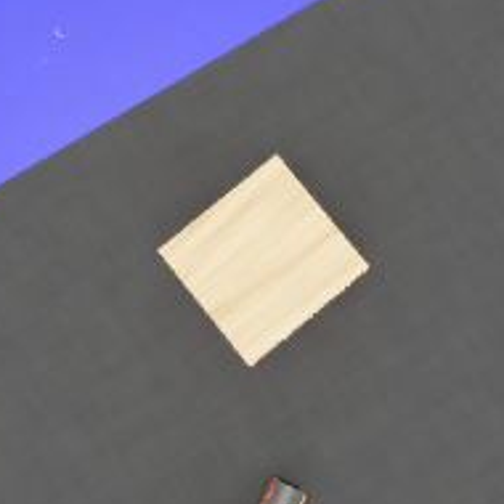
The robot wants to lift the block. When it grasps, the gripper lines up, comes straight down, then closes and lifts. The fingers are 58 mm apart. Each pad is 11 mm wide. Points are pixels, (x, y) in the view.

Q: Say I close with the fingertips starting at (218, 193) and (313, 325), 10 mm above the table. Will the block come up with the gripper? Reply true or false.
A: true
